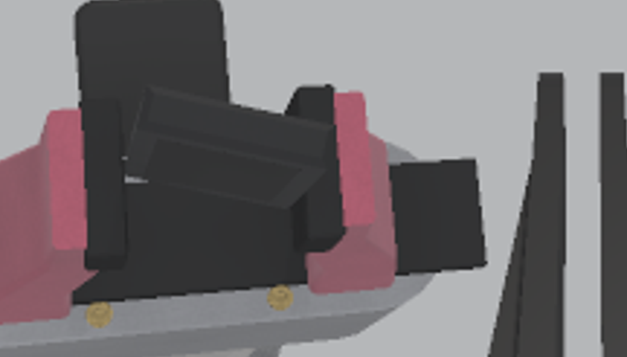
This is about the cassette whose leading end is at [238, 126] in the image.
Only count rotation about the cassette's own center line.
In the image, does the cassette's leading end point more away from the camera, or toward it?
Toward

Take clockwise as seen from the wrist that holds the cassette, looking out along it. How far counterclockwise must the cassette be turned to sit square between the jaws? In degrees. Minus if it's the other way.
-16

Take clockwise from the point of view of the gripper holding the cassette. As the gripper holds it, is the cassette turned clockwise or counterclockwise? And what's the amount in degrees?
16° counterclockwise
